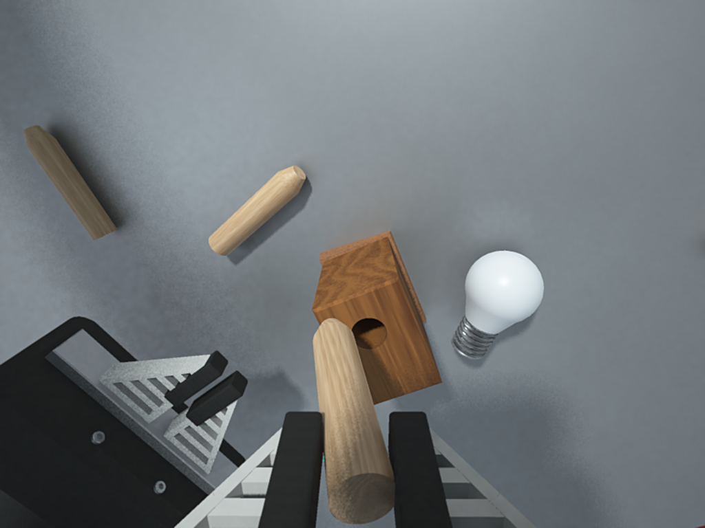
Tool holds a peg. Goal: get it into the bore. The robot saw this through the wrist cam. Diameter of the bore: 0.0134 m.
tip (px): [331, 328]
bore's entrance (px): [369, 333]
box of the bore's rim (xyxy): [351, 317, 387, 349]
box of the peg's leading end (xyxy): [319, 318, 342, 337]
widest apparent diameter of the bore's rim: 36 px
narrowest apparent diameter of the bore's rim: 31 px
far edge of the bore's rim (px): [368, 349]
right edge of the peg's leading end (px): [342, 327]
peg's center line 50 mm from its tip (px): [353, 446]
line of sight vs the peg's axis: 30.9°
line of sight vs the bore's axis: 31.2°
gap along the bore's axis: 10.4 mm
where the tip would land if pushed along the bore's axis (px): [333, 313]
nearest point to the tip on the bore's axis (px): [369, 349]
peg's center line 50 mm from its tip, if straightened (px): [316, 448]
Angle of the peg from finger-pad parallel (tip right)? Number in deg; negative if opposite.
-9.2
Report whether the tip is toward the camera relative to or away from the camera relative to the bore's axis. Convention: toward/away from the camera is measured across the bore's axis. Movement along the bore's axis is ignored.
toward
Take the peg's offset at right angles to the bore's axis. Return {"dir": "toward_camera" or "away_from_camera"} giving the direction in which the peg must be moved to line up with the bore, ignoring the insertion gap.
{"dir": "away_from_camera"}
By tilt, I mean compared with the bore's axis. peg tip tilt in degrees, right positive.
-9.2
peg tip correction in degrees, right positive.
9.2
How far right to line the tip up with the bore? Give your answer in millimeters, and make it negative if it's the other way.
13.4
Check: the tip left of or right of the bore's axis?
left
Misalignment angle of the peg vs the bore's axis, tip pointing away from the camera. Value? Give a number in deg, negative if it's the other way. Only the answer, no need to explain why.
0.0
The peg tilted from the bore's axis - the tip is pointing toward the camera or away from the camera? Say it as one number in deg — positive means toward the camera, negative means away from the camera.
0.0
